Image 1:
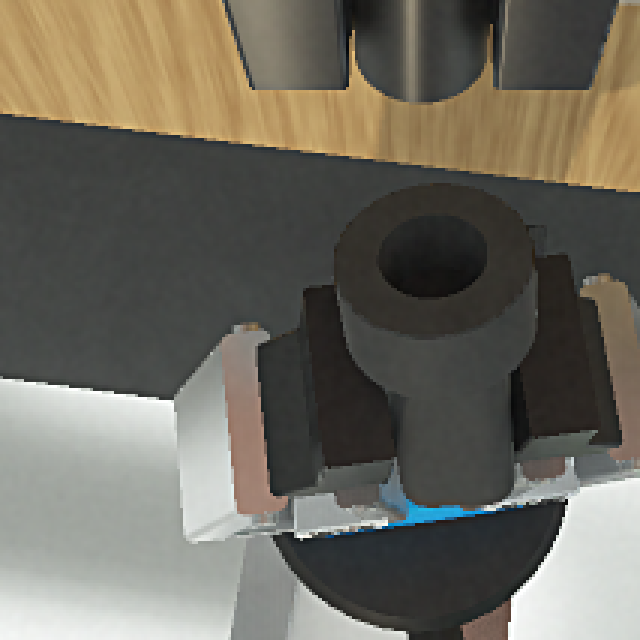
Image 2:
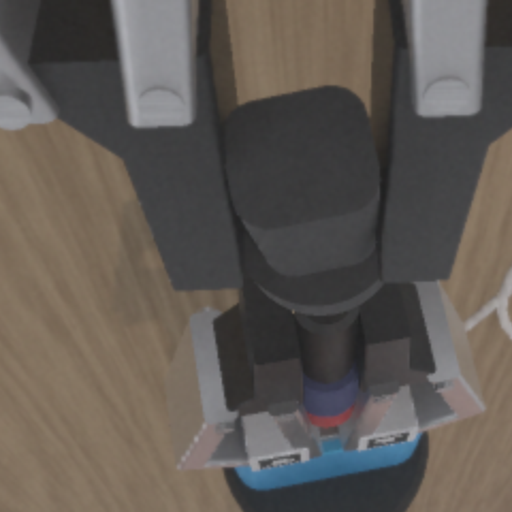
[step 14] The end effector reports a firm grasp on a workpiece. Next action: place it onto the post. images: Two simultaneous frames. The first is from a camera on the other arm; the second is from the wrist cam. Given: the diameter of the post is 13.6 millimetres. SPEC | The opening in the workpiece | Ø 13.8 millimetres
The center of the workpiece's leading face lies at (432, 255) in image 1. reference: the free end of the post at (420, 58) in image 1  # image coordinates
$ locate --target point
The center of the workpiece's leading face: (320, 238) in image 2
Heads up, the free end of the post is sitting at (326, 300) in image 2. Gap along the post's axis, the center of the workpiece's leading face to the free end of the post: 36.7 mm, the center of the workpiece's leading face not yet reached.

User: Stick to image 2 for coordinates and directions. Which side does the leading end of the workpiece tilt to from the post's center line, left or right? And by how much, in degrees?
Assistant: 3 deg right
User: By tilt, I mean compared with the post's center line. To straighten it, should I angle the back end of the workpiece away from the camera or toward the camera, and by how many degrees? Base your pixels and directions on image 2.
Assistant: Away from the camera, 13 degrees
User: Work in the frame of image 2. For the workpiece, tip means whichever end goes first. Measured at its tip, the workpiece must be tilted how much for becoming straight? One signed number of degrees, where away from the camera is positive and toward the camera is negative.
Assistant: -13°
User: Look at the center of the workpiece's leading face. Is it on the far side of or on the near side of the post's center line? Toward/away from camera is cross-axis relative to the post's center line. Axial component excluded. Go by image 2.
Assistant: Near side
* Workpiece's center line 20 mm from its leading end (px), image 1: (444, 353)
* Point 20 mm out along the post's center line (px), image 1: (420, 164)
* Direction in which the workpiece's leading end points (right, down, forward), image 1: [-0.09, -0.73, -0.68]
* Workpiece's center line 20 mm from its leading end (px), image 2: (313, 210)
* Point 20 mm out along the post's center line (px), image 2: (325, 261)
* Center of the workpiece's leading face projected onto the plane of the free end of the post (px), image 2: (321, 314)
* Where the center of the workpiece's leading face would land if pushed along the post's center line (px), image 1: (435, 80)
